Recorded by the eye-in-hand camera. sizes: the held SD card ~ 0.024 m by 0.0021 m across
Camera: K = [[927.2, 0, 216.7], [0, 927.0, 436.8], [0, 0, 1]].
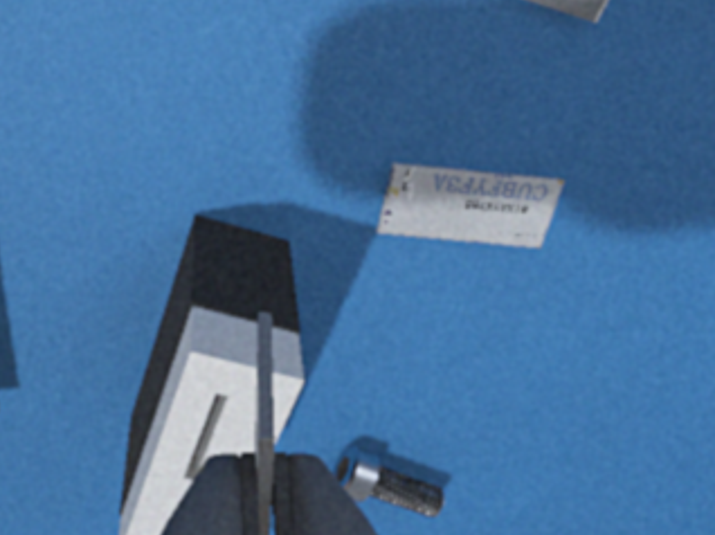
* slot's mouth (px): (204, 439)
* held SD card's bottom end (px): (262, 373)
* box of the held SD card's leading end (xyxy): [254, 312, 271, 430]
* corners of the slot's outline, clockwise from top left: (216, 394), (227, 397), (194, 482), (183, 479)
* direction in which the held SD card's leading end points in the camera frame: [0.03, -0.63, 0.78]
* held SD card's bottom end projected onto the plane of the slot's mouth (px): (257, 299)
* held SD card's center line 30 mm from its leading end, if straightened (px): (270, 497)
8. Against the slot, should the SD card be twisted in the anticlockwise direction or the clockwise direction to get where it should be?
clockwise
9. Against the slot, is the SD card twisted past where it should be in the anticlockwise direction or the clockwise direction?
anticlockwise
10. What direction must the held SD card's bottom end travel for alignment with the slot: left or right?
left
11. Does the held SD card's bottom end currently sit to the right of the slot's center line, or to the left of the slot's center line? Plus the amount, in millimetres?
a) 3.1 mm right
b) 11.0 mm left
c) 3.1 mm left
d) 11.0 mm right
d
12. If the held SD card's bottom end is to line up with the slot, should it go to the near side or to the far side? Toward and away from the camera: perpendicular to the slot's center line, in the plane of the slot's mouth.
far side
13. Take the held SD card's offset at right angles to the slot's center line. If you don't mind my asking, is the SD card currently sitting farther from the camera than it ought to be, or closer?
closer
